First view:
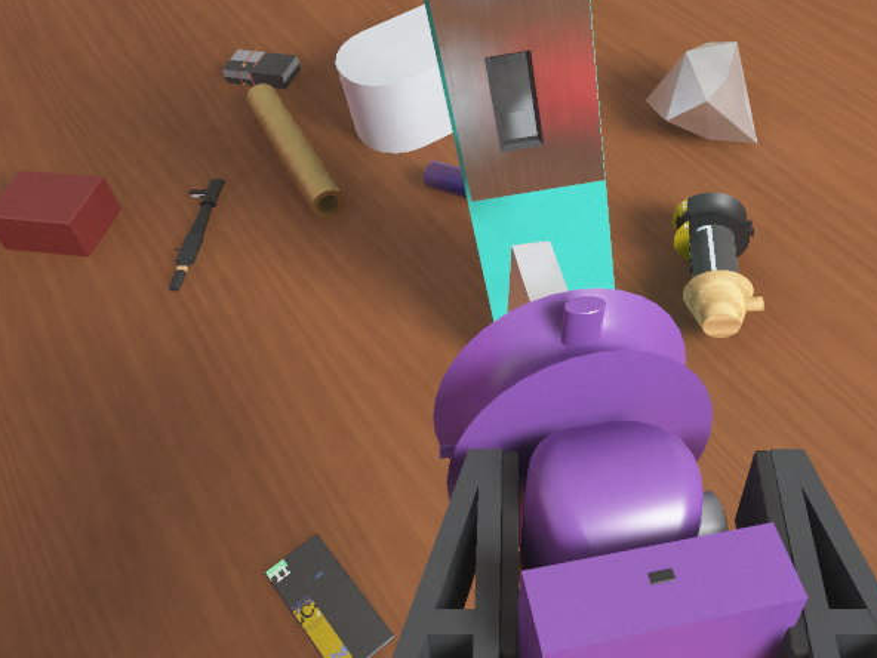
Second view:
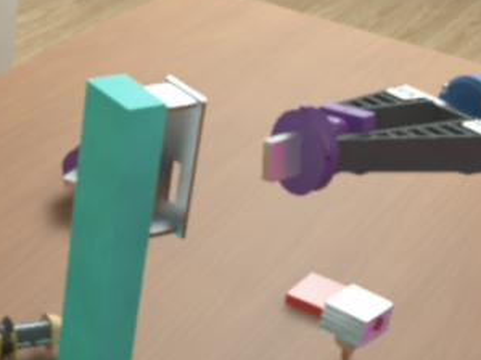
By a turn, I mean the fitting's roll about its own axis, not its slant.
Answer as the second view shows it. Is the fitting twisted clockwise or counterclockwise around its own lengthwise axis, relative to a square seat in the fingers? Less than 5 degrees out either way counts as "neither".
neither
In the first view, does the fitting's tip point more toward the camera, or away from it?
Away
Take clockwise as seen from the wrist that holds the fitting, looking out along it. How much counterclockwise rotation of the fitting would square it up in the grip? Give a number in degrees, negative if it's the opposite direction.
3
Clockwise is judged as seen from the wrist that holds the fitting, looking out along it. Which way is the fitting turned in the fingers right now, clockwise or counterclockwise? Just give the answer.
Clockwise
